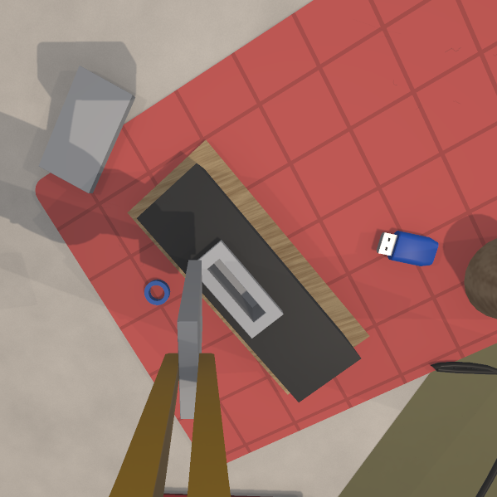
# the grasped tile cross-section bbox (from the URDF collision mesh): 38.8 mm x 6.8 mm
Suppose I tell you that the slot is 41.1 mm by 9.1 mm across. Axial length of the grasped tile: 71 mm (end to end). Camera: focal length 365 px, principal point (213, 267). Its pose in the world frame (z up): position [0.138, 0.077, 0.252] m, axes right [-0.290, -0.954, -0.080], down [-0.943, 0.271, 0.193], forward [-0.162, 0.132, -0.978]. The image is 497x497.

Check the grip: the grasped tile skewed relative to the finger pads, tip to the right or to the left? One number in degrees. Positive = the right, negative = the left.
-1

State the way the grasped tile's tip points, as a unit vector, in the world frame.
[0.14, 0.05, -0.99]

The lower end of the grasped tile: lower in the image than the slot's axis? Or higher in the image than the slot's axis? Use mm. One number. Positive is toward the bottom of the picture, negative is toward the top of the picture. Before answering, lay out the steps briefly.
Tip at (195, 295), slot at (236, 291)
Gap along the axis ≈ 17.5 mm
Pushed straight in, it lands at (199, 286)
Its miss has a component of 3.4 px toward the top of the picture
Scale that way ≈ 1.69 px/mm
Offset = 3.4 / 1.69 = 2.0 mm
Answer: -2.0

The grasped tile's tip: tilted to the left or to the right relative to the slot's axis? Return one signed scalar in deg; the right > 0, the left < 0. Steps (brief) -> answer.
Tip at (195, 295)
50 mm back along its center line: (191, 342)
If it were straight, that would be at (179, 328)
The difference has a component of 11.3 px to the right
At about 2.49 px/mm, that's 11.3 / 2.49 = 4.5 mm
Its tail end leans asin(4.5 / 50) = 5° that way, so its tip points to the left
Answer: -5

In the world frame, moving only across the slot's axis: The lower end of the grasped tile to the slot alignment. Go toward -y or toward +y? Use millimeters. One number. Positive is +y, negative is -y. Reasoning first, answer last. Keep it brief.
Move to the right ≈ 21.4 mm, along [-0.29, -0.96, 0.00]
Move toward the bottom of the picture ≈ 2.0 mm, along [-0.96, 0.29, 0.00]
y: 21.4 × -0.96 + 2.0 × 0.29 = -20.0 mm
Answer: -20.0

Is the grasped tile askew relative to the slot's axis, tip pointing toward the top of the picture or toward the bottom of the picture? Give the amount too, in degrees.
7° up

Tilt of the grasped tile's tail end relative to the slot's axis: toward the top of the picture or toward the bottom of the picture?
Down

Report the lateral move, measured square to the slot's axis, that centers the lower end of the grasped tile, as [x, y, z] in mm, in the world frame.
[-8.2, -19.9, 0.0]

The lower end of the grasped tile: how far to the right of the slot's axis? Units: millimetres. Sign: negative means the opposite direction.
-21.4

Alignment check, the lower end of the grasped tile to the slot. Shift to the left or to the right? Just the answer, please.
Right

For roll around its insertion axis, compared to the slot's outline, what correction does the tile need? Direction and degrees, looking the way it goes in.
Counterclockwise 41°

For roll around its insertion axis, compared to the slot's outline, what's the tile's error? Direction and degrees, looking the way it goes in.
Clockwise 41°
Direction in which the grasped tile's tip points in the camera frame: [-0.01, -0.31, 0.95]
